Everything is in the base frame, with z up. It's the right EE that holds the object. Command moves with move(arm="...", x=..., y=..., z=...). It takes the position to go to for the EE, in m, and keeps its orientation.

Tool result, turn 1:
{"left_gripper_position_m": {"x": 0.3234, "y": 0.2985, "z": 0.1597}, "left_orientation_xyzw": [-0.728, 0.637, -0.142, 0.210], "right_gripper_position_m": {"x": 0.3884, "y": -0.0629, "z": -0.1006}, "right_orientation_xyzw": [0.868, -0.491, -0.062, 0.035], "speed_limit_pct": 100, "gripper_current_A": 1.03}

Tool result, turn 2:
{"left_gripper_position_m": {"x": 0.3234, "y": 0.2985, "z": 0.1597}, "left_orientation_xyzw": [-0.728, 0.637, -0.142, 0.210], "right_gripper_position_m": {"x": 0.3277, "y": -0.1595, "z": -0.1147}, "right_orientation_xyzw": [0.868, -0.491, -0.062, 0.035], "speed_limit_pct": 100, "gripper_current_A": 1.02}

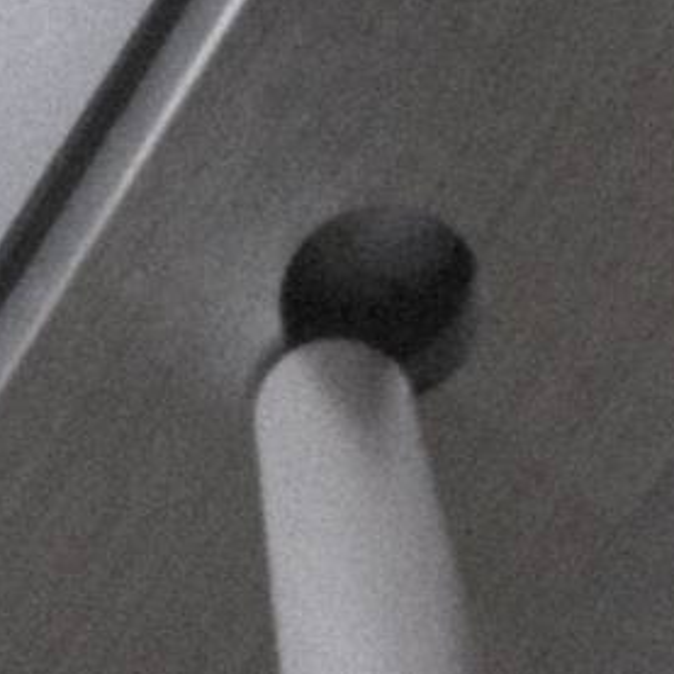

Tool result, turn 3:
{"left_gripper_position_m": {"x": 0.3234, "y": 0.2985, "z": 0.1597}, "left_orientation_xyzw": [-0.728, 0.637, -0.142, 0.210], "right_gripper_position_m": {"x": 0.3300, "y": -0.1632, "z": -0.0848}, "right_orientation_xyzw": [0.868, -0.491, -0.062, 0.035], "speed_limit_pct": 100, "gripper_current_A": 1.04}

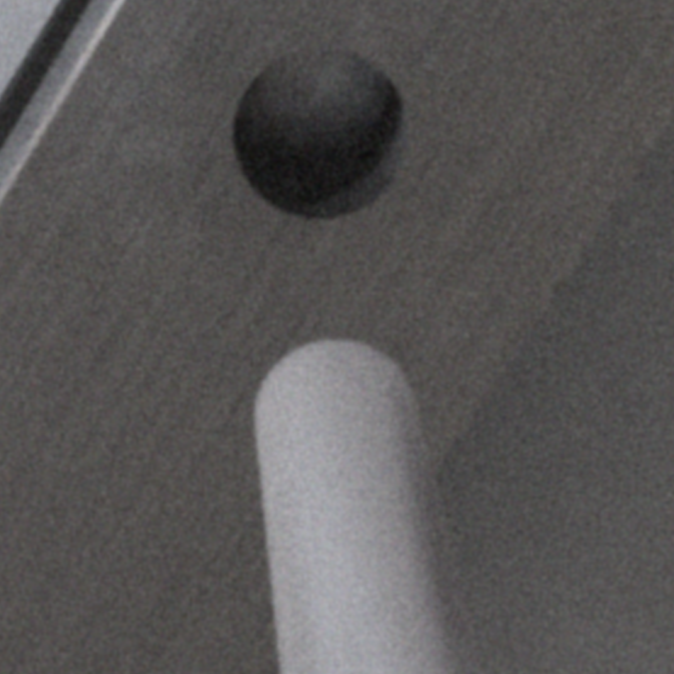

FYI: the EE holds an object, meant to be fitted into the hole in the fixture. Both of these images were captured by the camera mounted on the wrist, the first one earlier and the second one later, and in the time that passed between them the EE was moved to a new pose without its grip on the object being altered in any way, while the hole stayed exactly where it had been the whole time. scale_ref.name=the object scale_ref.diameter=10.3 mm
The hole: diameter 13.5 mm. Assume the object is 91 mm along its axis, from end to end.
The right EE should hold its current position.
move(arm="right", x=0.3300, y=-0.1632, z=-0.0848)
